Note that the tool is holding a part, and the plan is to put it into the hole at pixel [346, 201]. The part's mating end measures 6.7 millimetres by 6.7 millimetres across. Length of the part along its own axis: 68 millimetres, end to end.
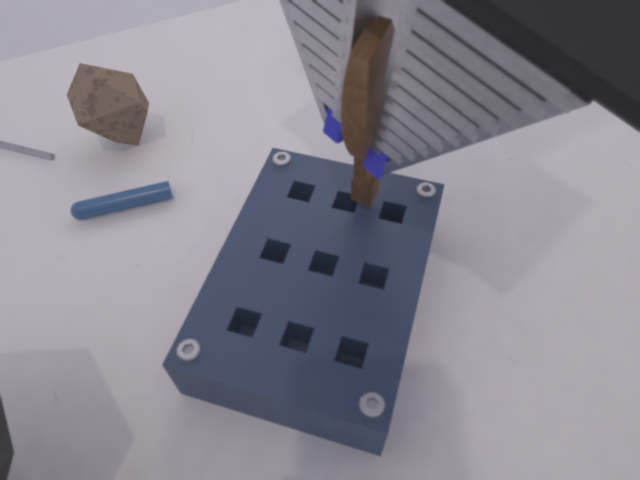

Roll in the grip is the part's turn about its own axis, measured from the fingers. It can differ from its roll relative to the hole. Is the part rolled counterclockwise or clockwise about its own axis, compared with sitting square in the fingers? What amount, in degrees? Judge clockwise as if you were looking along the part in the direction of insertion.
counterclockwise, 20°
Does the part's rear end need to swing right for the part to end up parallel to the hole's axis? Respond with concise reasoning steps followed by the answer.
Tip at x=364, y=200
50 mm back along its center line: x=368, y=94
If it were straight, that would be at x=376, y=70
The difference has a component of 6.1 px left
At about 4.11 px/mm, that's 6.1 / 4.11 = 1.5 mm
Its rear end leans asin(1.5 / 50) = 2° that way, so its tip points right
So: yes
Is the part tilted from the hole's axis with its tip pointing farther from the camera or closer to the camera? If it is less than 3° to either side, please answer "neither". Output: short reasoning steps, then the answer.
If it were straight, the part would be seen about 40° from end-on
It's seen about 30° from end-on
Its rear end leans 40 - 30 = 10° closer to the camera, so its tip points farther from the camera
So: farther
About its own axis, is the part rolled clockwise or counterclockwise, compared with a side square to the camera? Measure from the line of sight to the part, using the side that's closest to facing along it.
clockwise
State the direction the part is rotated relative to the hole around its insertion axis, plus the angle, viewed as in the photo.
clockwise, 9°
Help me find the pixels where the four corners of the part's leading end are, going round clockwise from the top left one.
x=362, y=195, x=370, y=198, x=367, y=205, x=358, y=202
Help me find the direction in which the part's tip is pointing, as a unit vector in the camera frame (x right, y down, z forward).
[0.05, 0.44, 0.89]
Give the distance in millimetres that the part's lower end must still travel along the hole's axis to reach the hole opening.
1.2 mm
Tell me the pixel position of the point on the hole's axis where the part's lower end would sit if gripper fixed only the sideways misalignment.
x=346, y=198
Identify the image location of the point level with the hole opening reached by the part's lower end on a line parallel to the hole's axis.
x=364, y=203
